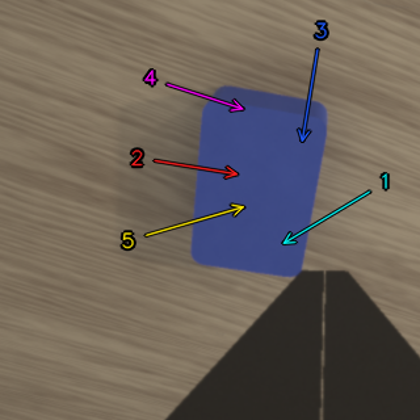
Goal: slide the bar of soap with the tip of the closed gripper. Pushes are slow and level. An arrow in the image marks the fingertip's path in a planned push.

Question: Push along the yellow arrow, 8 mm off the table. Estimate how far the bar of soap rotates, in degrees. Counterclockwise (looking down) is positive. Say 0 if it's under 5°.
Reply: 20

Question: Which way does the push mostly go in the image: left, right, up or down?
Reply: right

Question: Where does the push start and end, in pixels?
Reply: From [145, 235] to [243, 207]
